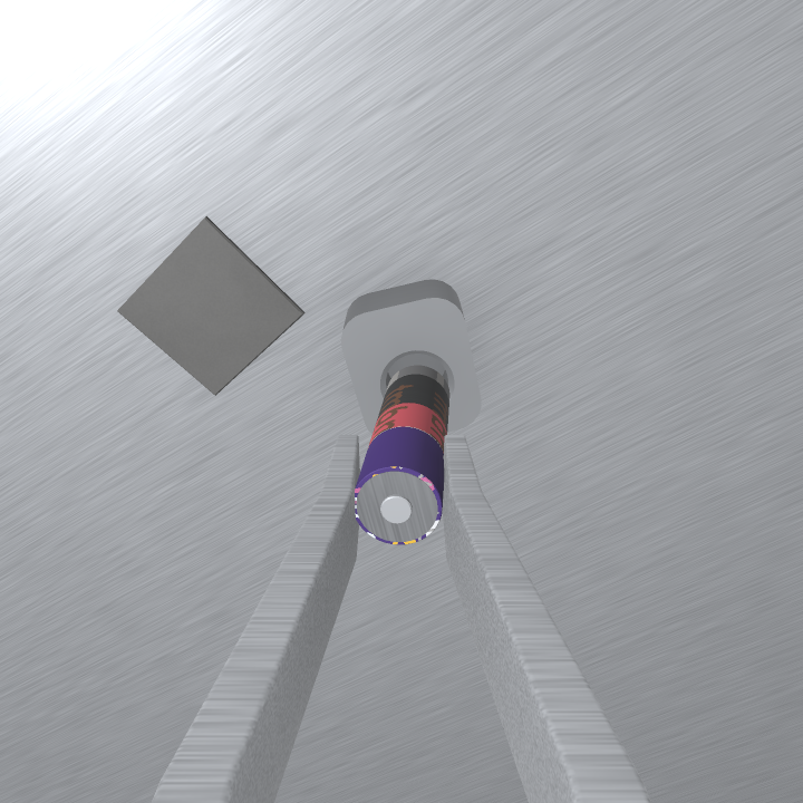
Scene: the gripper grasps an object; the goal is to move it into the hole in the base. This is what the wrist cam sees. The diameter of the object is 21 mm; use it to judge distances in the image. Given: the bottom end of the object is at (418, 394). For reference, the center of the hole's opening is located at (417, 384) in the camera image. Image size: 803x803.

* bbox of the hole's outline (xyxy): [386, 356, 448, 412]
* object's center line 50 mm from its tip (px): (404, 466)
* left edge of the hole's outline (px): (385, 386)
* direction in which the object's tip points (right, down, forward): [0.10, -0.38, 0.92]
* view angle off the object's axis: 22.2°
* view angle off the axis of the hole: 25.6°
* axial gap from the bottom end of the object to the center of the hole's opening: 9.7 mm
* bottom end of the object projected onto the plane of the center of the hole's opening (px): (417, 382)
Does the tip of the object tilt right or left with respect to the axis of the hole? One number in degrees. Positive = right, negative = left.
5.2
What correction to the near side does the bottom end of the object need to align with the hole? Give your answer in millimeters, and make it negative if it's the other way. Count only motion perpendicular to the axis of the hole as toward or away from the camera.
-1.0
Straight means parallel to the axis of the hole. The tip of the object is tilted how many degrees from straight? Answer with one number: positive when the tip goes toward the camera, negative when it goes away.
-4.8°
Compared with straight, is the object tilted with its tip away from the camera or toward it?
It's tilted with its tip away from the camera.
